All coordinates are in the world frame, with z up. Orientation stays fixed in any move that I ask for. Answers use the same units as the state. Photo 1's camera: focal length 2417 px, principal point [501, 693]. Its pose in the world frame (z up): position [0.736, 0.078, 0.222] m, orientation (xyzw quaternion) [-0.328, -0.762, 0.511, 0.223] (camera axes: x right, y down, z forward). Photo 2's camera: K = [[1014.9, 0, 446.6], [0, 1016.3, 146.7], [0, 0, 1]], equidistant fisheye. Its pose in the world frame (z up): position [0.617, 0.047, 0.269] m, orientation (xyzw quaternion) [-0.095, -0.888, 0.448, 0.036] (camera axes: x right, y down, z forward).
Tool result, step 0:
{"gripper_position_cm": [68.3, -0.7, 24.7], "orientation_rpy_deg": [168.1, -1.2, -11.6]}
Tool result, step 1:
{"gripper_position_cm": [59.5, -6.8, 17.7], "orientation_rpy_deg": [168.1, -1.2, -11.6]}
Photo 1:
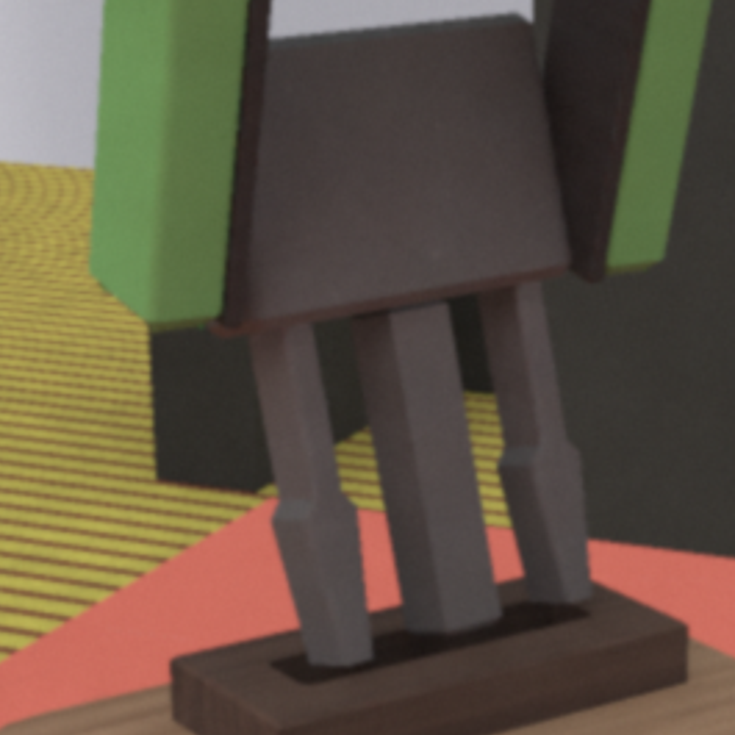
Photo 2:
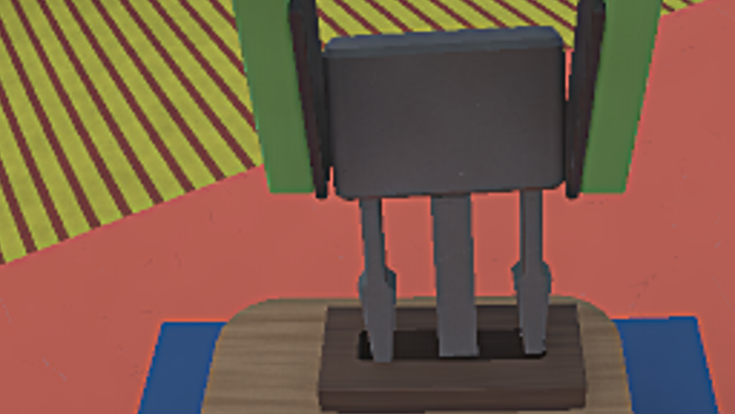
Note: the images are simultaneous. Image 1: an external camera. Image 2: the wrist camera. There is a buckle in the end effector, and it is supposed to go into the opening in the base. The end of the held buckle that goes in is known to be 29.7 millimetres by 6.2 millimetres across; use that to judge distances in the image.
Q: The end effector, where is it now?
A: [59.5, -6.8, 17.7]
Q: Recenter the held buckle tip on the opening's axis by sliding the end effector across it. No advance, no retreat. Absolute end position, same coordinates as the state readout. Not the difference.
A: [59.6, -7.0, 17.7]
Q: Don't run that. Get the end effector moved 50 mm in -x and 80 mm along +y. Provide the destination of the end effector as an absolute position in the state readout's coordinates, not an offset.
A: [54.5, 1.2, 17.7]
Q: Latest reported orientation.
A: [168.1, -1.2, -11.6]
